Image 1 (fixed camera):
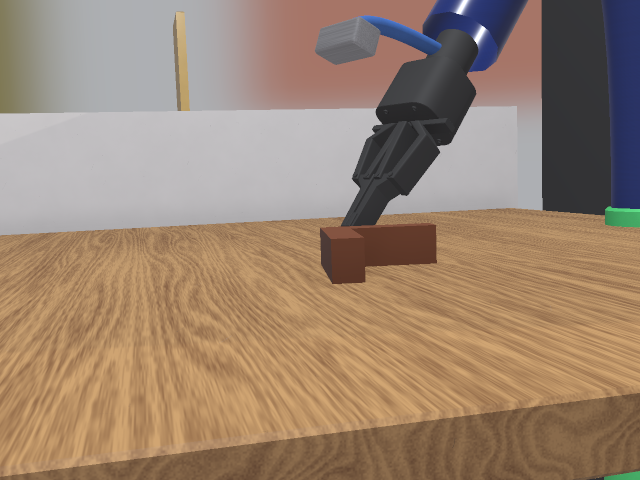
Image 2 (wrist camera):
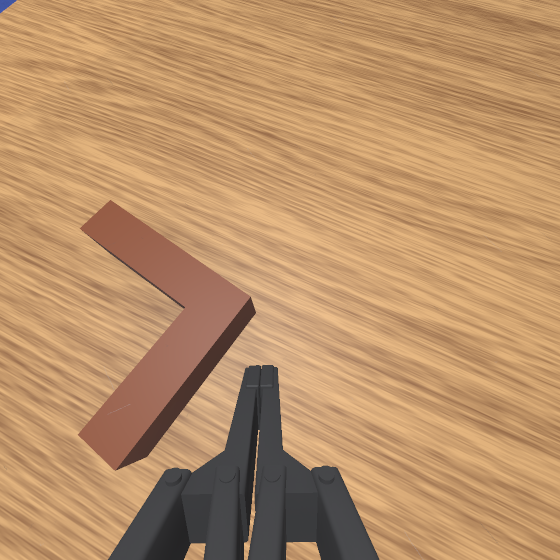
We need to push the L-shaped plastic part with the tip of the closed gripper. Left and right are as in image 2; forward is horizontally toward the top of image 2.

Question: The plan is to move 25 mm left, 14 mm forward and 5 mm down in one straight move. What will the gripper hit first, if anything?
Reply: The L-shaped plastic part

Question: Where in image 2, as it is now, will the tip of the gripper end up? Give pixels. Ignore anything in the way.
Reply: (213, 357)

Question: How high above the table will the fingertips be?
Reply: 16 mm

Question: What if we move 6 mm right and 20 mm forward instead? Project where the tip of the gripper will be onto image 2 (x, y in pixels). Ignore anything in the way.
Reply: (274, 341)
